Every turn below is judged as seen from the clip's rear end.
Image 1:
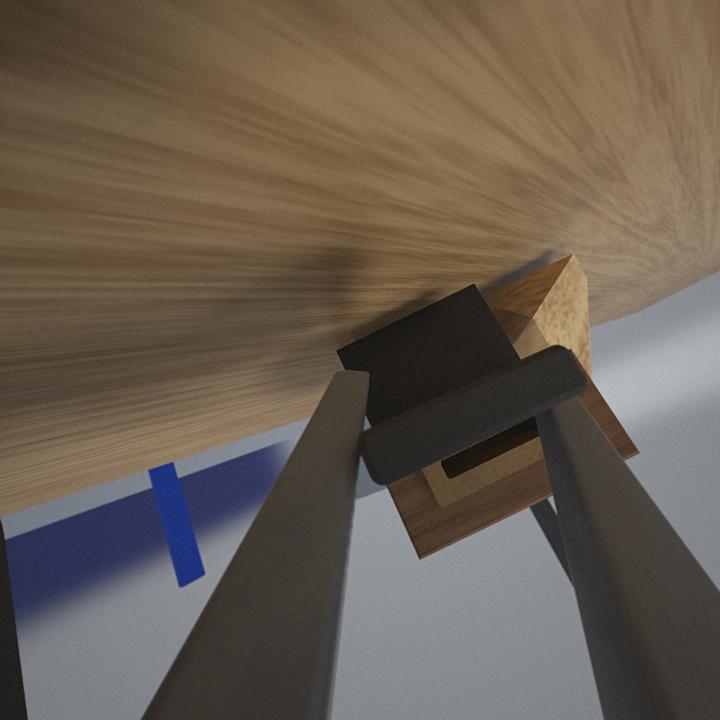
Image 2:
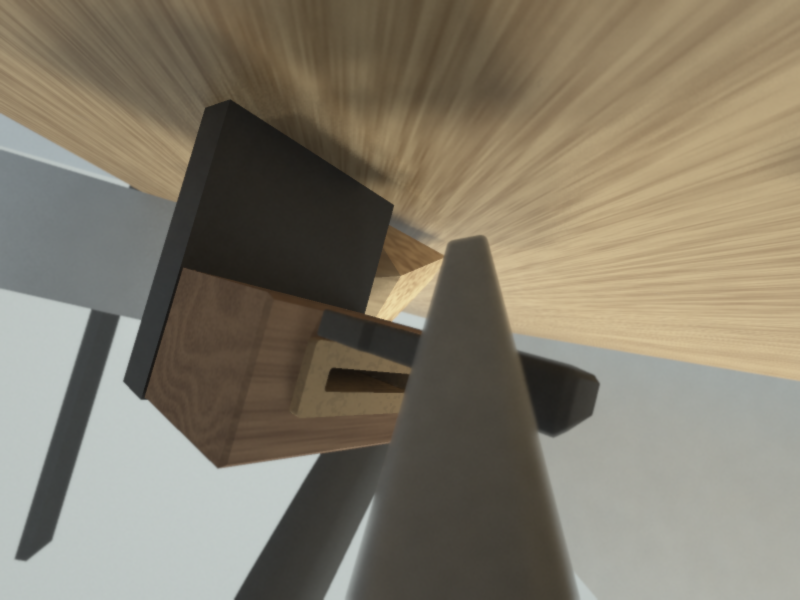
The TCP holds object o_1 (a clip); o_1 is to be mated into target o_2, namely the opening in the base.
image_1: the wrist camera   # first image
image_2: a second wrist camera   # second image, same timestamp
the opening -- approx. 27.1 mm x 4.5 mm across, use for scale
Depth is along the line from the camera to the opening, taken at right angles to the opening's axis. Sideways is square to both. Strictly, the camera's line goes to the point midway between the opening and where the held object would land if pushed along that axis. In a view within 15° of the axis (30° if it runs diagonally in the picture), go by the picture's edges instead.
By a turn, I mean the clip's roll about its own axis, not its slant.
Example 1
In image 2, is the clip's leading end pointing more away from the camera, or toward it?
away
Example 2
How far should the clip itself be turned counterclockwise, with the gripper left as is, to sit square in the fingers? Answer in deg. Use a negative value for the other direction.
-29.1
